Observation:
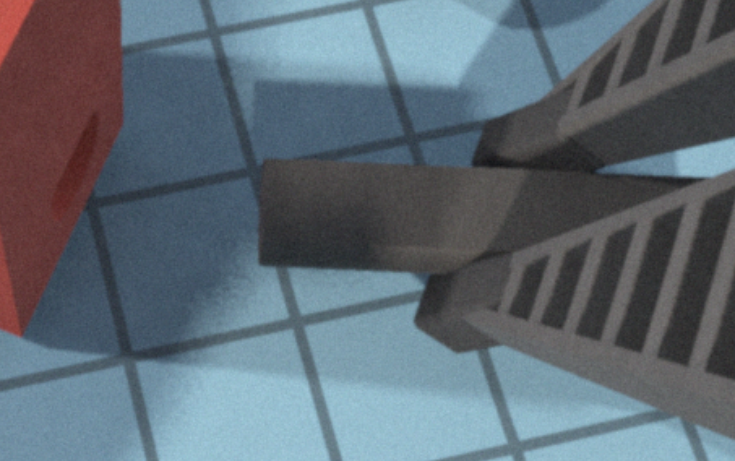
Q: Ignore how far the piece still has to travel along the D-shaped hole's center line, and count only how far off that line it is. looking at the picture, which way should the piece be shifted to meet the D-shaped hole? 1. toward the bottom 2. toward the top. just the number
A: 1
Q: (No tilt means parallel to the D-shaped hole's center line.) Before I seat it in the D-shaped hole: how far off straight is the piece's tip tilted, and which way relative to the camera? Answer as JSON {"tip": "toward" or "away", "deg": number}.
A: {"tip": "toward", "deg": 8}
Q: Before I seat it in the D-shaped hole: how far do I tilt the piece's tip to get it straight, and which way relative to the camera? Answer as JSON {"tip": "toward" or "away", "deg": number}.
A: {"tip": "away", "deg": 8}
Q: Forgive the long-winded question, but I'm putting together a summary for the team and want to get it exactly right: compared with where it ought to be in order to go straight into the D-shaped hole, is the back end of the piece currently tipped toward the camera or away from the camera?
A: Away
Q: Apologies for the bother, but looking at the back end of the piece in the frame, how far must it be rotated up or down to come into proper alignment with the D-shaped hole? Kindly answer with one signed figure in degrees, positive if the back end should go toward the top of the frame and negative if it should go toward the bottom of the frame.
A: -18°
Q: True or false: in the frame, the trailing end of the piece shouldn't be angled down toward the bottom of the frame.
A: False
